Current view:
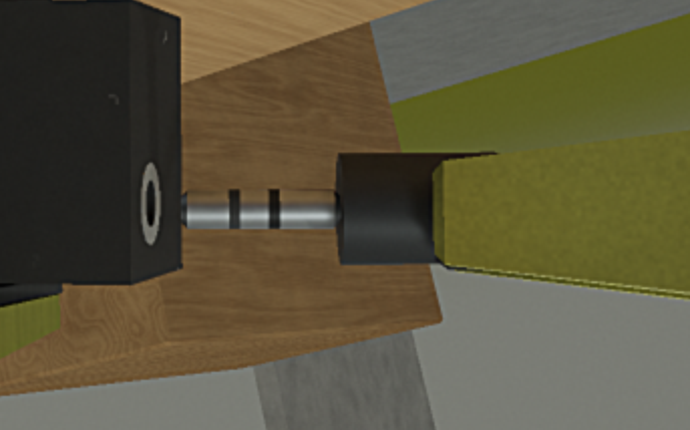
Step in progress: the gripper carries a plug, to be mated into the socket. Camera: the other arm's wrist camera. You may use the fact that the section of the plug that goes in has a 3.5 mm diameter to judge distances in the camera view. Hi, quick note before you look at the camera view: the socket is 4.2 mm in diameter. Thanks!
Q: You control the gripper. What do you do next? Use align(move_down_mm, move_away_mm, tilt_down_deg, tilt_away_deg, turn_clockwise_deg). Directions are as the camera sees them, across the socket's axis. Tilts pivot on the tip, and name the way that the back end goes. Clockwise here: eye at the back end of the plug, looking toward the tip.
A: align(-0.5, -2.7, 0, -11, 0)

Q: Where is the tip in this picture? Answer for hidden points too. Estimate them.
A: (181, 209)

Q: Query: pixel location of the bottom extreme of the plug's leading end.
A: (181, 223)

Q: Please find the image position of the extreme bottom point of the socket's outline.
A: (150, 227)

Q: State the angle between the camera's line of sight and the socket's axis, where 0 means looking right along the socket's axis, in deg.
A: 77°

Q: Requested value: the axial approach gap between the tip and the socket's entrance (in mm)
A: 2.2 mm

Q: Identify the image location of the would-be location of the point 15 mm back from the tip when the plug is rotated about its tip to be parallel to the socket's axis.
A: (350, 210)

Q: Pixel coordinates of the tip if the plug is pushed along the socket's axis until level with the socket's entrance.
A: (157, 209)
